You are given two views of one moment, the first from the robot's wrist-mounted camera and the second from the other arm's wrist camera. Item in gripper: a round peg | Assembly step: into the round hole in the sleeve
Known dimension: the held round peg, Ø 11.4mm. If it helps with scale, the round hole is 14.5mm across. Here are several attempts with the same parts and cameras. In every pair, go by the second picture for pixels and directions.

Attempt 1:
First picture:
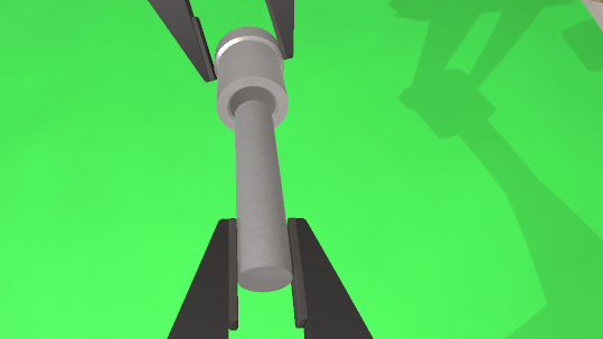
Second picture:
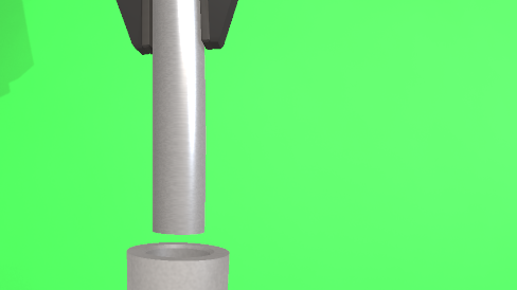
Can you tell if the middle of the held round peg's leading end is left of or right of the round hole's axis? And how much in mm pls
0.0 mm
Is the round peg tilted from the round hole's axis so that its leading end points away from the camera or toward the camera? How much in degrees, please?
0 deg
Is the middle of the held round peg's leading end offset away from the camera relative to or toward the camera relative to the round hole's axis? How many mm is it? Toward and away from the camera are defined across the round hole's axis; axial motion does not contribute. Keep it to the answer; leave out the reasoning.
0.0 mm
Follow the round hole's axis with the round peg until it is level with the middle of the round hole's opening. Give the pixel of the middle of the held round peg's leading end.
[178, 250]

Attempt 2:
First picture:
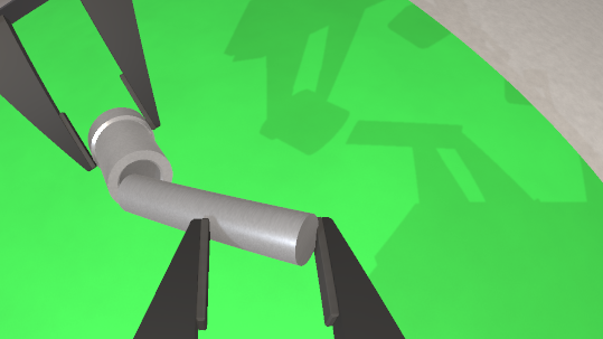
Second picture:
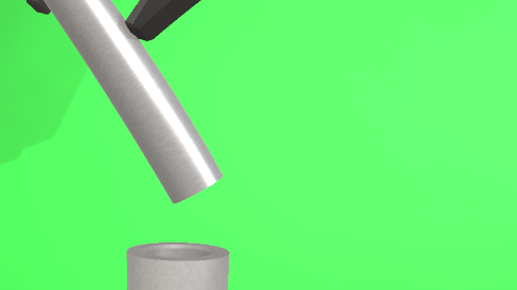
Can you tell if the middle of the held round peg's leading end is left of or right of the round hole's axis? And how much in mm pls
3.9 mm right
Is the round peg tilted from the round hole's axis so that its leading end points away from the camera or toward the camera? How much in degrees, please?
5 deg away
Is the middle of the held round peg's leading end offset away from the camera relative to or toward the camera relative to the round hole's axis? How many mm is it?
7.2 mm toward
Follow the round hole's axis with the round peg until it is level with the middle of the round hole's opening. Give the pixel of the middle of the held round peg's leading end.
[196, 257]

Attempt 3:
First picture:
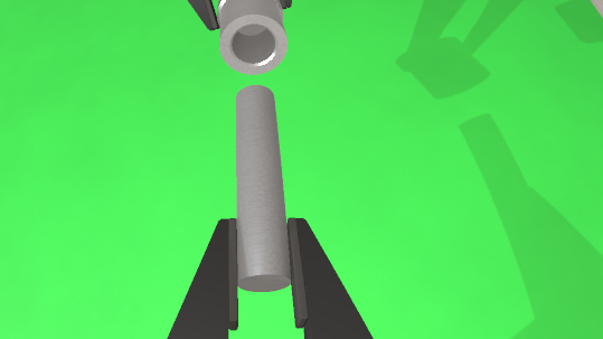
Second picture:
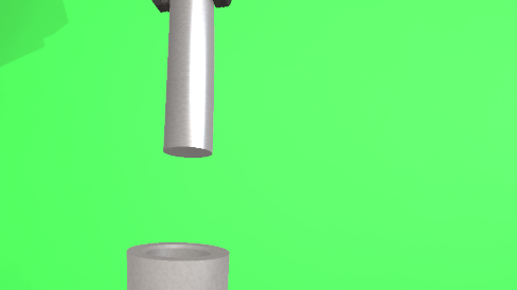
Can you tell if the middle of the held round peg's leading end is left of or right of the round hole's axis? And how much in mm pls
1.9 mm right
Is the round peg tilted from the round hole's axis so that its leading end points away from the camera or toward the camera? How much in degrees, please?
8 deg toward
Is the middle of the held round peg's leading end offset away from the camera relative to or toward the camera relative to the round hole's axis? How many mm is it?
6.1 mm away
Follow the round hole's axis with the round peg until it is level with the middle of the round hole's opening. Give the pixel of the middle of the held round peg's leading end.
[186, 246]
